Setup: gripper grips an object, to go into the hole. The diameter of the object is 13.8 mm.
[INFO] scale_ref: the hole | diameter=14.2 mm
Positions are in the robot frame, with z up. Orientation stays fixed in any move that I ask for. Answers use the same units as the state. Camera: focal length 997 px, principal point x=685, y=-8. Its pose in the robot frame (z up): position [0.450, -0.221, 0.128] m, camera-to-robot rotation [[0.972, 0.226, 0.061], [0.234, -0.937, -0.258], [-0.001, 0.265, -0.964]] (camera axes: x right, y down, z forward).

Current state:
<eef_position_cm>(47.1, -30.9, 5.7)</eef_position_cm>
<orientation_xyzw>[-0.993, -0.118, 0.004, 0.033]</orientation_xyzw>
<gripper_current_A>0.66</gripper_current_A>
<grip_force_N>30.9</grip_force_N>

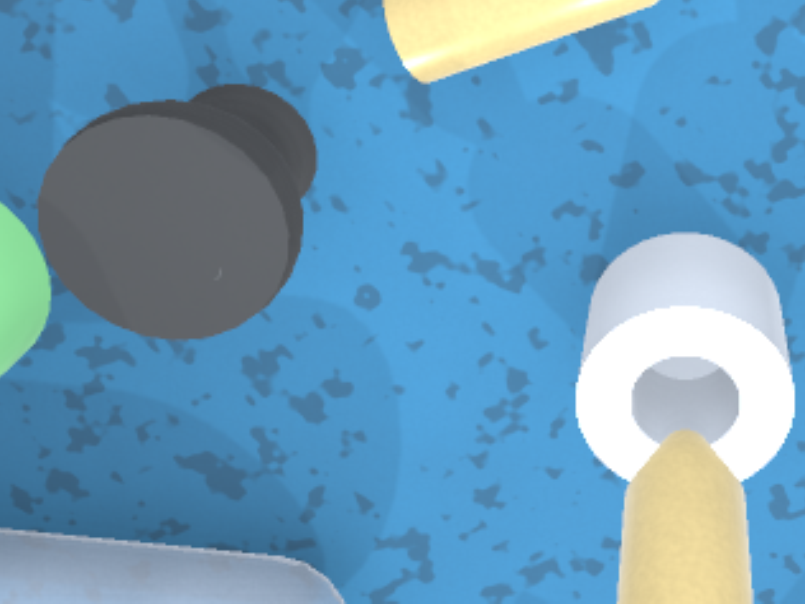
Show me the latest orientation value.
[-0.993, -0.118, 0.004, 0.033]
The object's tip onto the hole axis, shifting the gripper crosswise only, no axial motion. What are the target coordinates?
(47.1, -30.8, 5.7)
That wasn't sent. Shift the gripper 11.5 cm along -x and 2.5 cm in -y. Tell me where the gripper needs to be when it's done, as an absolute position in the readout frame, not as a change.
(35.6, -33.4, 5.7)
